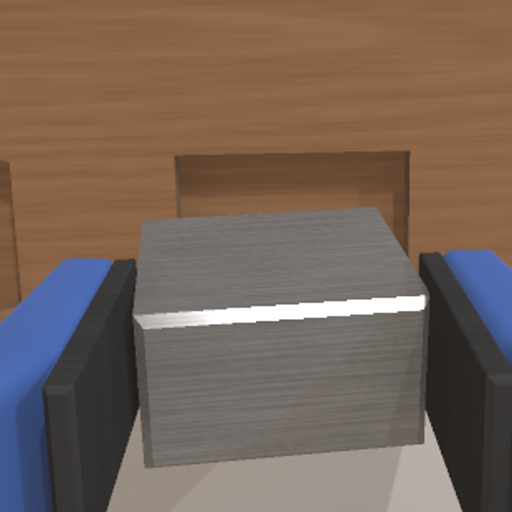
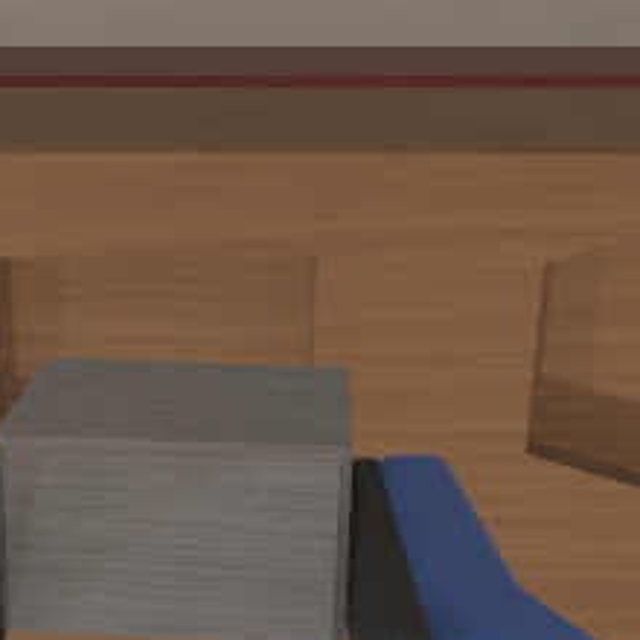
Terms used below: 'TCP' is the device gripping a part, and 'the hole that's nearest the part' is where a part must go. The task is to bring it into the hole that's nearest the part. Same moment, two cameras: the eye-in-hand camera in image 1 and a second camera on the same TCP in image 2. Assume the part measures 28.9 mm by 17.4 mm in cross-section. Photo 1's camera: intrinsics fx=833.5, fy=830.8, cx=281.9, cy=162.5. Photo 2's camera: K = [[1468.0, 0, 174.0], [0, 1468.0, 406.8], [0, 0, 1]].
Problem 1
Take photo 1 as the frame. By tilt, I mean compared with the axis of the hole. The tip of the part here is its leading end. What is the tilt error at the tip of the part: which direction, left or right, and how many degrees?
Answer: Left, 6°
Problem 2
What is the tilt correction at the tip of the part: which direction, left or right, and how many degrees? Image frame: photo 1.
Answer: Right, 6°
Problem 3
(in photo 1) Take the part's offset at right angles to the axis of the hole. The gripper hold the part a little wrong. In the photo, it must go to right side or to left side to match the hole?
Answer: Right side
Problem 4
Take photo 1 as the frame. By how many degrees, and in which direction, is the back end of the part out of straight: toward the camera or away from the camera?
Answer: 6°, away from the camera
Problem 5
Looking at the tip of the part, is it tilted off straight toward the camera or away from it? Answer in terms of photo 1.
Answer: Toward
